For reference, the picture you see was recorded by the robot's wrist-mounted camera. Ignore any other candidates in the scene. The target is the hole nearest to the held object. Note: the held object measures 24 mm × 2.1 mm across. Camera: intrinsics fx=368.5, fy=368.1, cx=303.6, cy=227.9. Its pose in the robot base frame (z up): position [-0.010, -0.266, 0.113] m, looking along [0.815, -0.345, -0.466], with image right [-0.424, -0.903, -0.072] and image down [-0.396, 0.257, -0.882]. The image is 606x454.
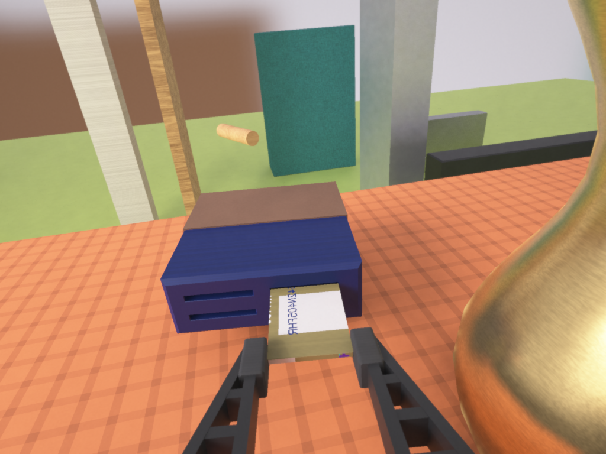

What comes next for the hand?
It's lined up and straight, so guide it straight in.
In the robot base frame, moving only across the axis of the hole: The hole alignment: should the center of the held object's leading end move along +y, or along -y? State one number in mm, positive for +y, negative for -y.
0.0
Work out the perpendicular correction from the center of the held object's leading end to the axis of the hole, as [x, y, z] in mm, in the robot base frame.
[0.0, 0.0, 0.0]
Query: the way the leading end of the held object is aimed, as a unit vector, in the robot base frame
[0.93, -0.38, 0.00]
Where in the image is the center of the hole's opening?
(304, 288)
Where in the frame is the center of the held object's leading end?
(304, 288)
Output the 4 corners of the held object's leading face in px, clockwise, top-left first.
(270, 289), (338, 283), (338, 287), (271, 293)
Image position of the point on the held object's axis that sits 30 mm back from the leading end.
(310, 352)
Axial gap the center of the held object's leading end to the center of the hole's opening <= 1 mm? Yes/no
yes
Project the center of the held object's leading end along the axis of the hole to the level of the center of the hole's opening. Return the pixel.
(304, 288)
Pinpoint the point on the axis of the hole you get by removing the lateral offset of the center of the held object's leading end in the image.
(304, 288)
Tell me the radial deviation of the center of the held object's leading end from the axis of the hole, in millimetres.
0.0 mm
